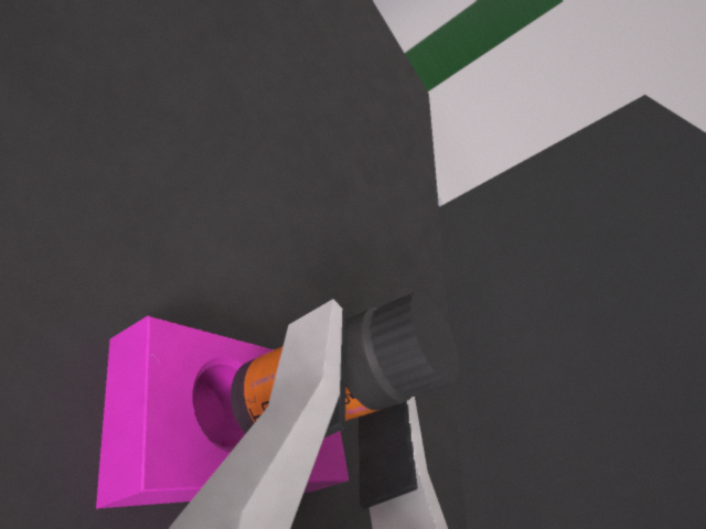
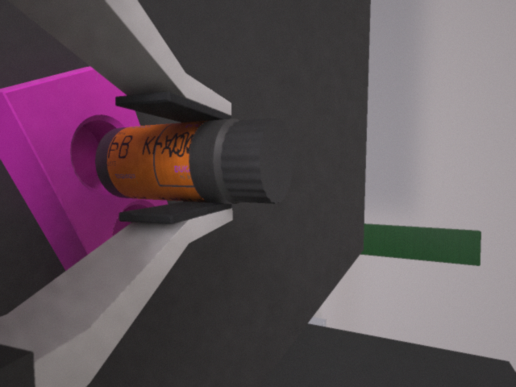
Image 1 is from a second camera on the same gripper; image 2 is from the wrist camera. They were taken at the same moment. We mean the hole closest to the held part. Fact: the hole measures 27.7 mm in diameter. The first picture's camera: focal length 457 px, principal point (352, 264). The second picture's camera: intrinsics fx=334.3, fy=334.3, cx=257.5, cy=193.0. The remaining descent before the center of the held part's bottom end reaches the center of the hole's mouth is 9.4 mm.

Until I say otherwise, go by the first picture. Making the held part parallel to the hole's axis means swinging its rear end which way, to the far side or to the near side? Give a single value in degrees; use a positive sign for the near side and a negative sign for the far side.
-2

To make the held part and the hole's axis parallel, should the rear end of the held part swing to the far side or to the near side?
Far side
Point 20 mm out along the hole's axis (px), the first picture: (276, 383)
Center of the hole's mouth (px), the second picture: (106, 155)
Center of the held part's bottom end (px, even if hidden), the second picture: (122, 163)
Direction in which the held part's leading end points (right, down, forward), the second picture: [-0.89, -0.03, 0.45]
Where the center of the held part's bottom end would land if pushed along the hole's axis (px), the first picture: (237, 411)
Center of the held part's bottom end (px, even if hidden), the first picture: (258, 402)
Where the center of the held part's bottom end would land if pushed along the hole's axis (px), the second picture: (104, 163)

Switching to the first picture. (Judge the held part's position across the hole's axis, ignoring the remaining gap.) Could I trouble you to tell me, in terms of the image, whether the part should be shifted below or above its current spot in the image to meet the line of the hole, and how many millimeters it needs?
Above, 3.2 mm

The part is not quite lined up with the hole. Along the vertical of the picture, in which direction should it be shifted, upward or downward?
Upward
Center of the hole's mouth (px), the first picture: (232, 402)

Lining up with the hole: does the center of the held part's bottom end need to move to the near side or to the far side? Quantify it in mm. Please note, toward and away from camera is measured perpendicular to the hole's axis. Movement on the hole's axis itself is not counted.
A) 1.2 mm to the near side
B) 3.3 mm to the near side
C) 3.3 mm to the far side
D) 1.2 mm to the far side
A

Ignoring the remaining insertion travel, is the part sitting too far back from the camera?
Yes.
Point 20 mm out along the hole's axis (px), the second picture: (145, 154)
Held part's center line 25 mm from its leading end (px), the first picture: (317, 380)
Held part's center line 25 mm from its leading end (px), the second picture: (173, 162)
